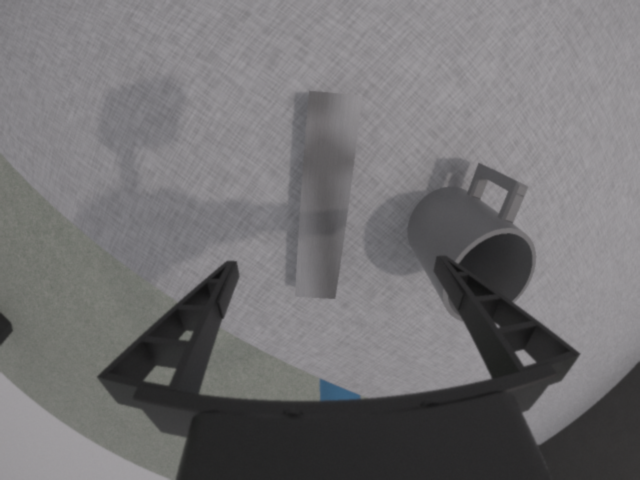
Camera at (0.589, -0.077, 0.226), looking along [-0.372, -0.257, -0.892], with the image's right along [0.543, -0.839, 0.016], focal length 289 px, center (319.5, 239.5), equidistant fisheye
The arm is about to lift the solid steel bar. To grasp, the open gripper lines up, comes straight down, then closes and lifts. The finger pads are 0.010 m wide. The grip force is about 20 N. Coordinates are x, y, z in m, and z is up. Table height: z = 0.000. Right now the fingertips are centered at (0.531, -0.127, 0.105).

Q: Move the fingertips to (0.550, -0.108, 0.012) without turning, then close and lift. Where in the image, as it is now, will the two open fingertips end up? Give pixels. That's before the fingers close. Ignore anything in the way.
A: (256, 172) and (388, 170)

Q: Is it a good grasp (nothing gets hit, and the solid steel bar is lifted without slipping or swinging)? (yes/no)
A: no
